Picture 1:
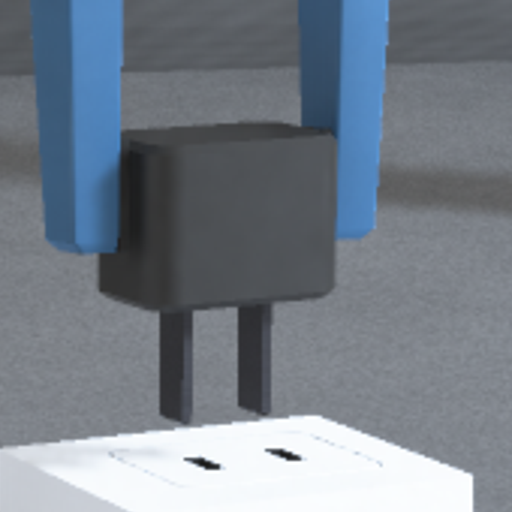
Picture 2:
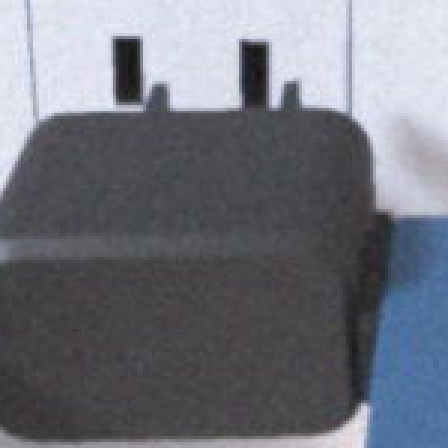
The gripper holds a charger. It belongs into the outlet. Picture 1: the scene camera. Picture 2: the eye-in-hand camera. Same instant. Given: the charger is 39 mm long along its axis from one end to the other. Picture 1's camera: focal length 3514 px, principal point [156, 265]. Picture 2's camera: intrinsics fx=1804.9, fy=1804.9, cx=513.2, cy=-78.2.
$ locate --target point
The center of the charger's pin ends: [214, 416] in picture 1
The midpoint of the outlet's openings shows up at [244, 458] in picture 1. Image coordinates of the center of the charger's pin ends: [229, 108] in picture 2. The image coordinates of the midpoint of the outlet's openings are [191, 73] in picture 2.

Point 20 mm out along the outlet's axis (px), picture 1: [246, 317]
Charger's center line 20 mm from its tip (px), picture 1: [216, 273]
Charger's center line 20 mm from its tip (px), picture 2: [199, 216]
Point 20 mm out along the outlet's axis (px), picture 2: [160, 174]
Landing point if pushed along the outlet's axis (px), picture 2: [237, 77]
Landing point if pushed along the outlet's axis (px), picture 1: [214, 461]
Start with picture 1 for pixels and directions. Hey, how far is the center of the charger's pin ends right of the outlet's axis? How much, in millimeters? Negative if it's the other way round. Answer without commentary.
-4.2
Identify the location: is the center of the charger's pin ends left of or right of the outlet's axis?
Left
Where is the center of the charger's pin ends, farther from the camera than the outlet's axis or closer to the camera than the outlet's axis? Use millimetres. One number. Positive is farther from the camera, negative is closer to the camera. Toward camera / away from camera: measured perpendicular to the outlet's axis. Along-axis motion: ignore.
-1.8
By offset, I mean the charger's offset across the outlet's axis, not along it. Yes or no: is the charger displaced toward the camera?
Yes
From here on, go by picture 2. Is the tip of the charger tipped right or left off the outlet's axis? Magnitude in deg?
0.2° right
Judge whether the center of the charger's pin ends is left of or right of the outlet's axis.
Right
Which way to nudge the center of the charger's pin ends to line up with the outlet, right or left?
Left
